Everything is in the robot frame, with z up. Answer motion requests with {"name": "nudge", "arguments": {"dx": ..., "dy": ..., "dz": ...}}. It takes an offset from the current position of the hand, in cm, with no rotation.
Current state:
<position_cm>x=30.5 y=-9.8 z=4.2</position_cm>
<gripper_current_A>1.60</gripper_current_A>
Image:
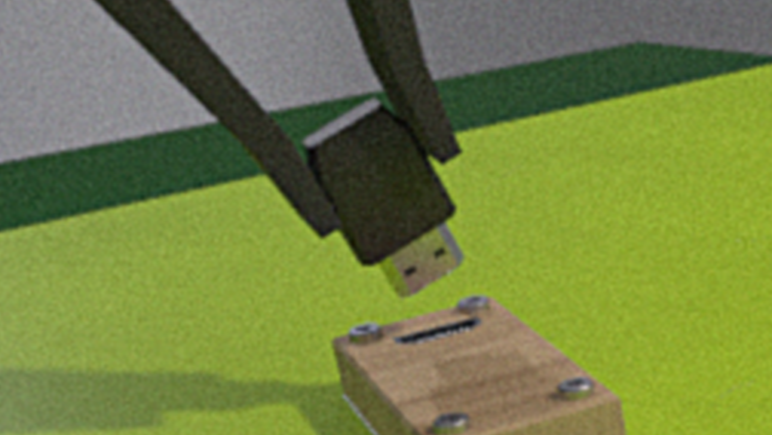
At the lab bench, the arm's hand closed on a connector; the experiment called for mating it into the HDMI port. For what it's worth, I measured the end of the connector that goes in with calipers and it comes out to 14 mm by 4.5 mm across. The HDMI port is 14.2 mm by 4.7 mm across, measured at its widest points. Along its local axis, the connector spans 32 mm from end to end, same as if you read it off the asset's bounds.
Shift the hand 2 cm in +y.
{"name": "nudge", "arguments": {"dx": 0.0, "dy": 2.0, "dz": 0.0}}
